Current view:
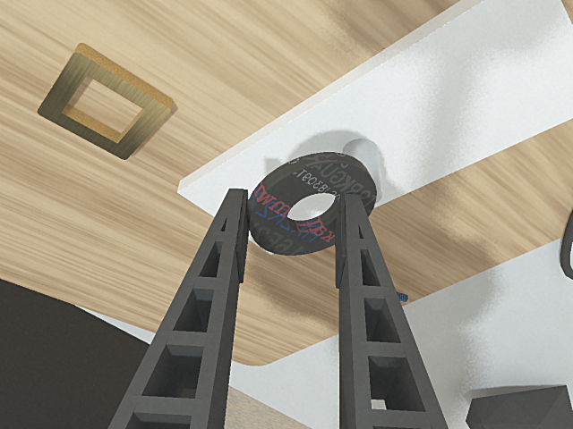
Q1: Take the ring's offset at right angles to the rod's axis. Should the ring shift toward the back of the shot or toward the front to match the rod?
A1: Toward the back

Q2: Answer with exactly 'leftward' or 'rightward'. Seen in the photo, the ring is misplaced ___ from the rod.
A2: leftward

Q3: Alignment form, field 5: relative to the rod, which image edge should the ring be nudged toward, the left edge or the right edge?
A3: Right edge

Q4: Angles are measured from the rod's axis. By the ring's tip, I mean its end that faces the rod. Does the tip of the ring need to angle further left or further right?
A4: Further right
